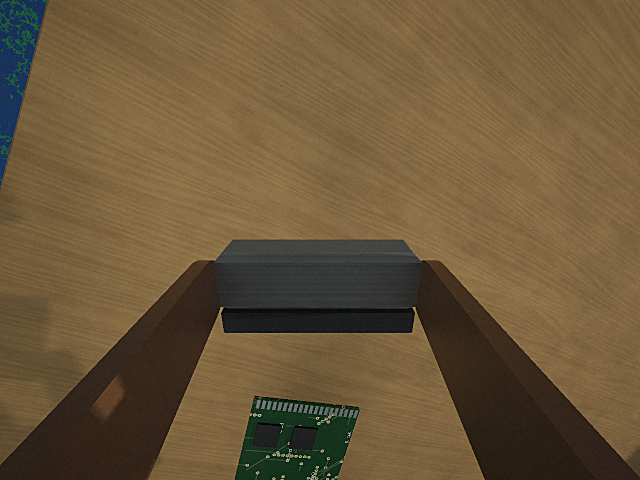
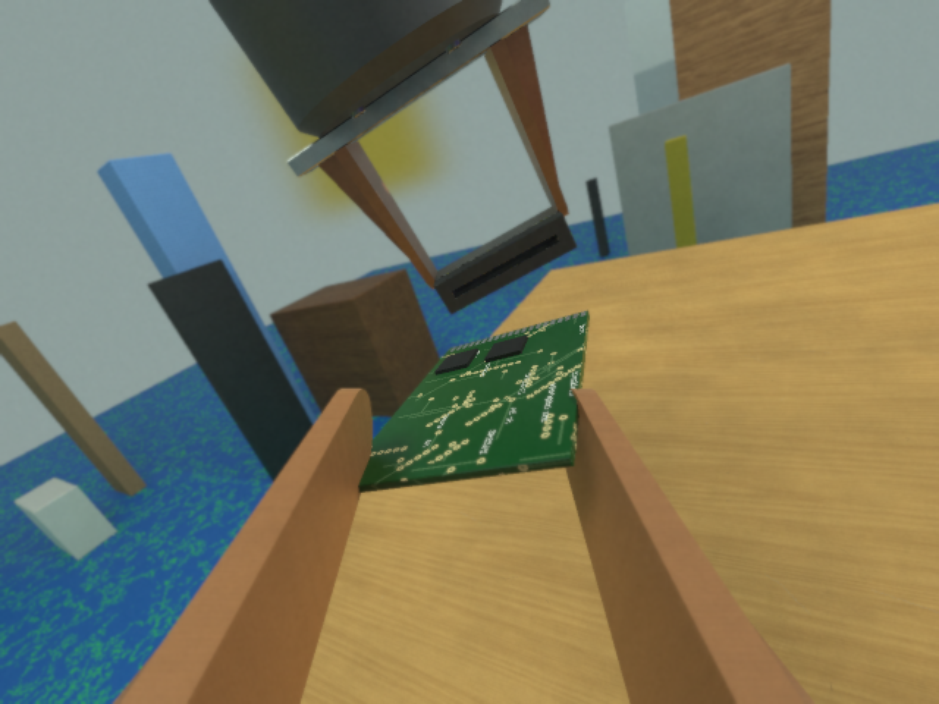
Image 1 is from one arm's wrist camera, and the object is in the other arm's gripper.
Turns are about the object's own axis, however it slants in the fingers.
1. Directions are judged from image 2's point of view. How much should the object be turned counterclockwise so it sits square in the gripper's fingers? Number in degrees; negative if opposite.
-22
